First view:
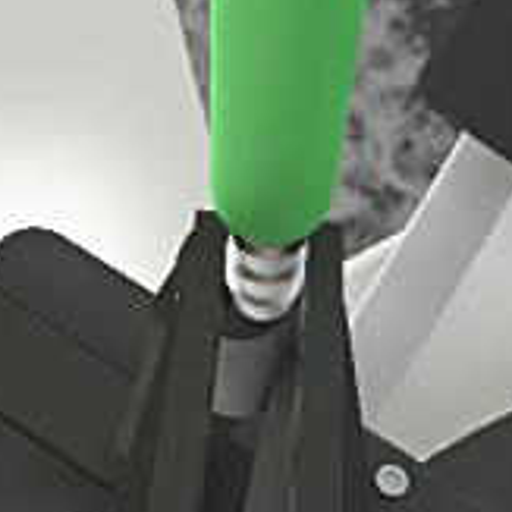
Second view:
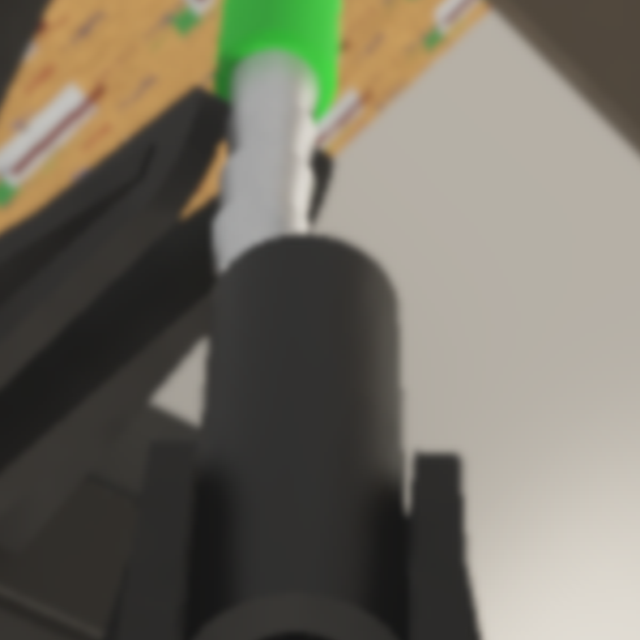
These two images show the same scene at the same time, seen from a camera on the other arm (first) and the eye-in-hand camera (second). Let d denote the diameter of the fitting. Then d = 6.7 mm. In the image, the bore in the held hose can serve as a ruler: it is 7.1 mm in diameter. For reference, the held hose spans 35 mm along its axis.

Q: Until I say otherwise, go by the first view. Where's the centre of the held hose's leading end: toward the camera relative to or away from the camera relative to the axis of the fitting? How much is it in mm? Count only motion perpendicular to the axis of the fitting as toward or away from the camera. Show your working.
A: The first view: leading end at (242, 272), fitting at (263, 291)
The second view: leading end at (304, 311), fitting at (257, 286)
Let g be the gap along the axis, d the offset away from the first view's camera, and s the offset to the right in the first view
s ≈ -2.0 mm
In the first view it looks -1.5 mm out along the axis: 0.3 g - 0.95 d - 0.02 s = -1.5
In the second view it looks 1.3 mm out along the axis: 0.58 g - 0.73 d - 0.37 s = 1.3
Solving: g = 5.0 mm, d = 3.2 mm
Answer: Away, 3.2 mm

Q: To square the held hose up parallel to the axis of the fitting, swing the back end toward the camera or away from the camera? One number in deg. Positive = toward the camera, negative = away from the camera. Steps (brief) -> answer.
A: Leading end at (242, 272)
30 mm back along its center line: (238, 348)
If it were straight, that would be at (237, 361)
The difference has a component of 13.0 px away from the camera
At about 9.46 px/mm, that's 13.0 / 9.46 = 1.4 mm
Its back end leans asin(1.4 / 30) = 3° that way, so its leading end points toward the camera
Answer: +3

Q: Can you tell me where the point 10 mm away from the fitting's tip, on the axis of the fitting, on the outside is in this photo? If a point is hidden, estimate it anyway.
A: (260, 323)

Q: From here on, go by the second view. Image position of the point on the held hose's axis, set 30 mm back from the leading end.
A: (297, 617)

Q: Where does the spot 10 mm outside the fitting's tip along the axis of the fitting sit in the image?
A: (248, 378)

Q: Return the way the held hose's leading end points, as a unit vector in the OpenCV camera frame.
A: [0.01, -0.52, 0.85]

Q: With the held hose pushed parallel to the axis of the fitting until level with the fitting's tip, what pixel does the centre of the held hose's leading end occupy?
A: (307, 267)

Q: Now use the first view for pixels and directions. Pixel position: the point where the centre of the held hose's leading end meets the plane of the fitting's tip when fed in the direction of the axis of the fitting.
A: (243, 255)

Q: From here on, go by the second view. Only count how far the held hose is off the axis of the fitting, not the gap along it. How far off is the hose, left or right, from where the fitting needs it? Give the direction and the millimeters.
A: 3.2 mm right
